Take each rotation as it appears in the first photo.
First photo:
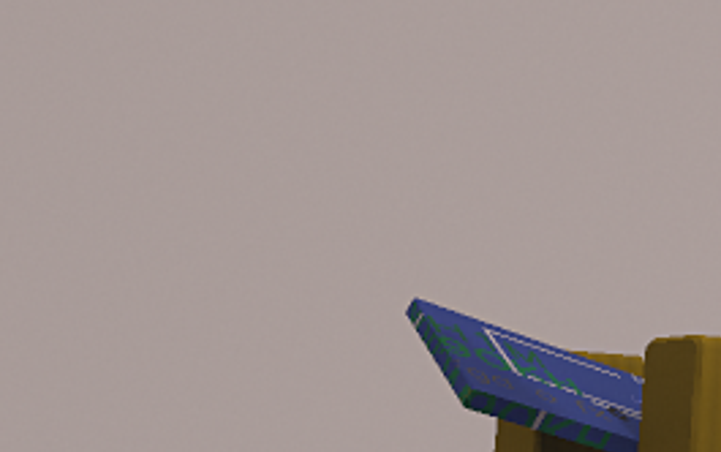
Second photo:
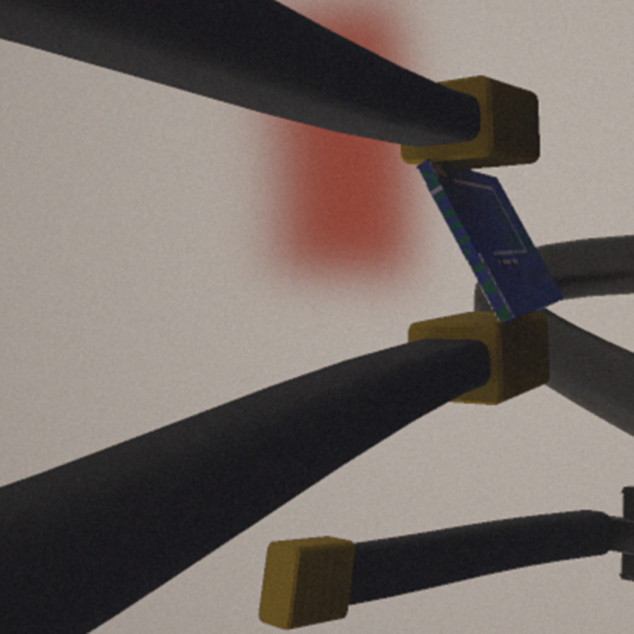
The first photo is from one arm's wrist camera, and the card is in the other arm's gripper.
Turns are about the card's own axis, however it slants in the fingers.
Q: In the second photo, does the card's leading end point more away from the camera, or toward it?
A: away
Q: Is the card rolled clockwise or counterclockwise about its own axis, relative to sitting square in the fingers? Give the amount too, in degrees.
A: 27 degrees clockwise
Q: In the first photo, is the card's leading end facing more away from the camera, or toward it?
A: toward
